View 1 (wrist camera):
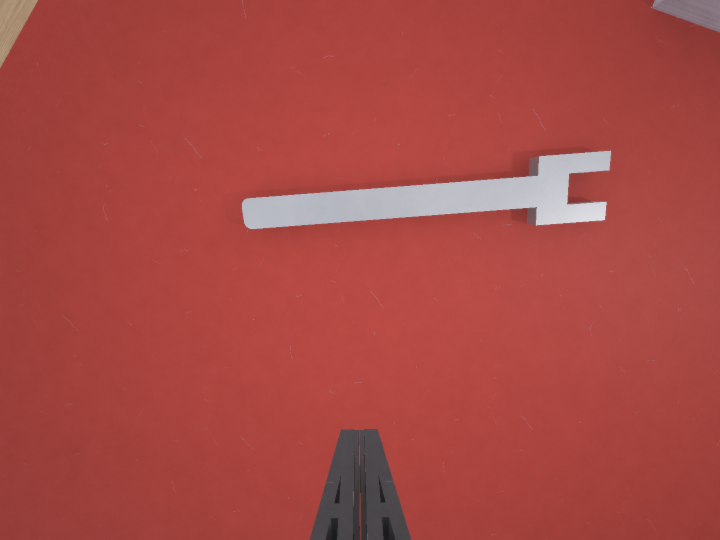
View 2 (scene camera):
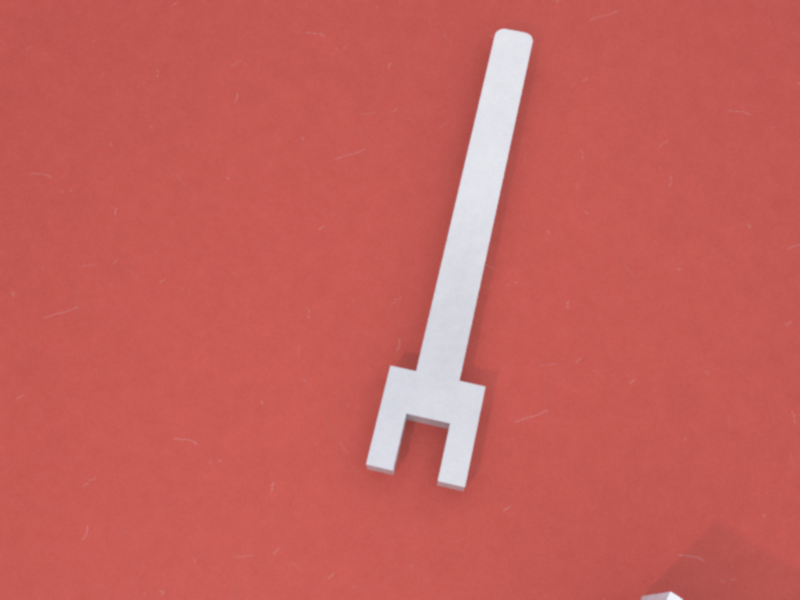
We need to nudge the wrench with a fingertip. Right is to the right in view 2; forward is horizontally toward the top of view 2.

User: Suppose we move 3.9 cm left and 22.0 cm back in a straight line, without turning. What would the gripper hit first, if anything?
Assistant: Nothing
